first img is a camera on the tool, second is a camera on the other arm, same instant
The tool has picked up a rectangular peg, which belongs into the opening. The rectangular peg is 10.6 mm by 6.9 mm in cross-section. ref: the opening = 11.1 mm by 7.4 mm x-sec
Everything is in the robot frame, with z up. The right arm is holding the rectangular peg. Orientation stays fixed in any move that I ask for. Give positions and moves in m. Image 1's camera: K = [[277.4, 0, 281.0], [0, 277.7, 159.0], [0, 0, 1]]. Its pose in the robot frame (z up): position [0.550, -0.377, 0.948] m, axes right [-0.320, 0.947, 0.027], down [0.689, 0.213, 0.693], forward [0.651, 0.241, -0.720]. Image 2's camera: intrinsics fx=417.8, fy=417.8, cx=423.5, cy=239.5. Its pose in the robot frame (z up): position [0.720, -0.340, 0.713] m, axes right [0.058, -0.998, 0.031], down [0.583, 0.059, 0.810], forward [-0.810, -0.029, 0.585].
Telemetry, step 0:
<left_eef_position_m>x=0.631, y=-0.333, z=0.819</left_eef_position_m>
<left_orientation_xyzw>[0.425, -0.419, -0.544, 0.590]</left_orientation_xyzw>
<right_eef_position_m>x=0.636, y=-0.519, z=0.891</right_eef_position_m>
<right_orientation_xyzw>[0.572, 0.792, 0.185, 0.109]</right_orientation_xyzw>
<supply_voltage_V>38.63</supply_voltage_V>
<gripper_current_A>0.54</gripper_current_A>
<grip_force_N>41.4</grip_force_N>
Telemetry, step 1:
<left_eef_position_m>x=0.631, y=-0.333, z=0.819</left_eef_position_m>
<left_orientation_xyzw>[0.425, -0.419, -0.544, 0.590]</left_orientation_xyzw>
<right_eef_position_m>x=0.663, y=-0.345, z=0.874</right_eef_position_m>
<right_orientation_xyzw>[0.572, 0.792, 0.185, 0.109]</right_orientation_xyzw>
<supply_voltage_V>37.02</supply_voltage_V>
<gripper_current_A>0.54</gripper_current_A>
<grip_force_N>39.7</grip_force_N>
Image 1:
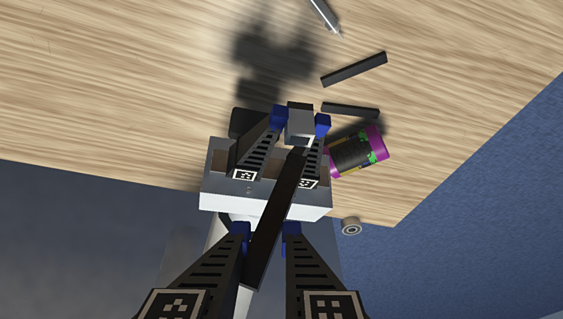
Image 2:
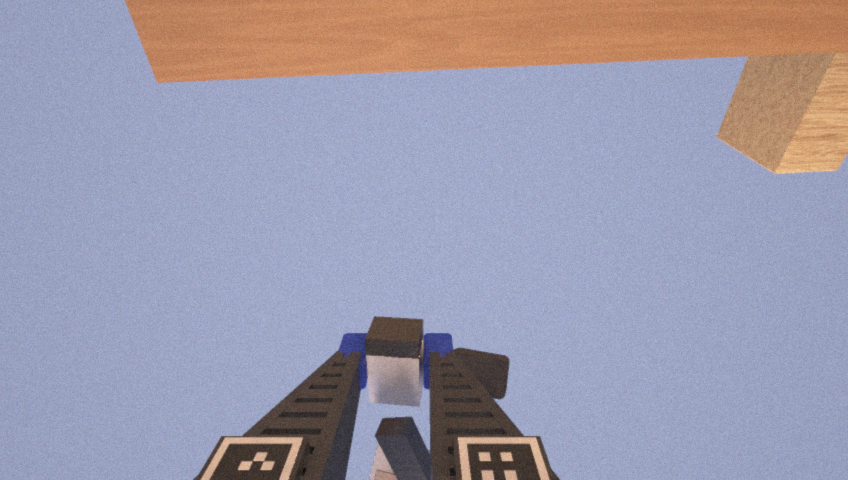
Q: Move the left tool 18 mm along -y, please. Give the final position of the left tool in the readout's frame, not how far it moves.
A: x=0.631, y=-0.351, z=0.819
